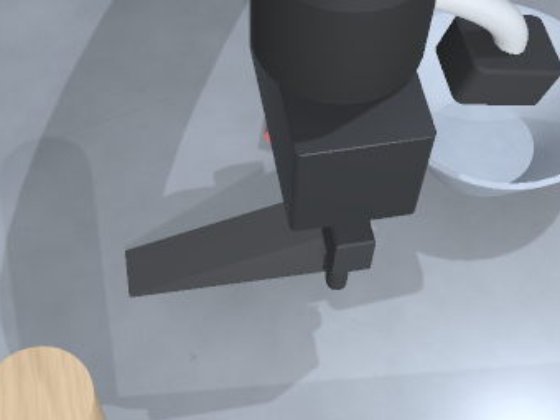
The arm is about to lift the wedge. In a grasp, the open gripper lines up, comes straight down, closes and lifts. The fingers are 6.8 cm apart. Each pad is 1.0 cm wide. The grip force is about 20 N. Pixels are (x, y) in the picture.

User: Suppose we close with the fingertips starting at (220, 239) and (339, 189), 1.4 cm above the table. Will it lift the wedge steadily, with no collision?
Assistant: No.
